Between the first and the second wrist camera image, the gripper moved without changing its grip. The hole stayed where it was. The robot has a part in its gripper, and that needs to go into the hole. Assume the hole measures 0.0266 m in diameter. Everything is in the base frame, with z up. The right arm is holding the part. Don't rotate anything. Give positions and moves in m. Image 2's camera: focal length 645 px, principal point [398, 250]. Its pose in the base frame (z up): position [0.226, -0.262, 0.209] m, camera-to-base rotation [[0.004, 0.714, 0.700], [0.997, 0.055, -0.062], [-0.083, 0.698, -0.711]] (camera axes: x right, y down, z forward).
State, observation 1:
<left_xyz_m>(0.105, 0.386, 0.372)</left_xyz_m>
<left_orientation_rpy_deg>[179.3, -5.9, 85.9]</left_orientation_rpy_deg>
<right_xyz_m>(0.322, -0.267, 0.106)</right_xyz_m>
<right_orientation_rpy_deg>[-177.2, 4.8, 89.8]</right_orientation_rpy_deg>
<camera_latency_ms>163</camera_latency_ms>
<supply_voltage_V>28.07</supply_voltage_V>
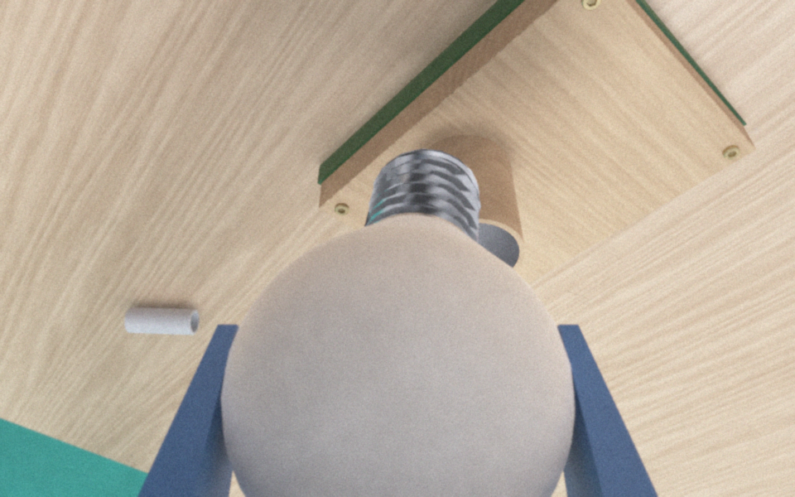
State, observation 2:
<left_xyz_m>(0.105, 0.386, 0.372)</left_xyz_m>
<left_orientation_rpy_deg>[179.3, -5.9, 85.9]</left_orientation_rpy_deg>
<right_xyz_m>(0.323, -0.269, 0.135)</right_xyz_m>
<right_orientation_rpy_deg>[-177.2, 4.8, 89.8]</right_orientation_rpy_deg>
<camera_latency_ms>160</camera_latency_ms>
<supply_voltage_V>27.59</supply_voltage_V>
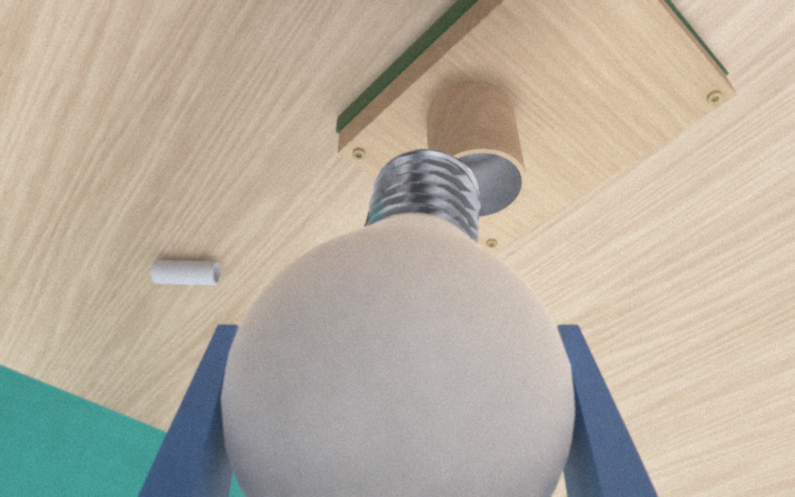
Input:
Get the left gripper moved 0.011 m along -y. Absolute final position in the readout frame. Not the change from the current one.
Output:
(0.105, 0.375, 0.372)
